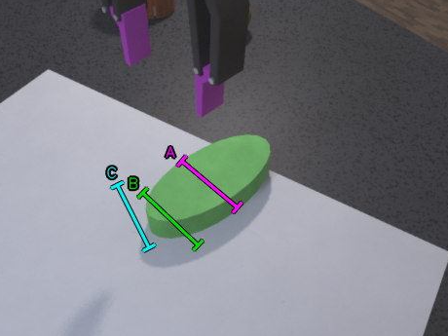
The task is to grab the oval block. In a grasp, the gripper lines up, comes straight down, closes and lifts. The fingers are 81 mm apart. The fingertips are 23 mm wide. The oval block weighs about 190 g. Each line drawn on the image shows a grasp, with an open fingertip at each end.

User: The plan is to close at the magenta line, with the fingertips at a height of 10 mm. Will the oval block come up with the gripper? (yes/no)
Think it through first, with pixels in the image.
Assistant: Open fingertips: (181, 161) and (237, 207)
Way in: clear.
The fingers overlap it by 18 mm from their tips.
Width at the pads: 65 mm
Once gripped, the pads press on it head-on.
Weight: about 190 g
Center of mass: (211, 183), 1 mm horizontally from the middle of where it's gripped
The pads can hold that.
Answer: yes
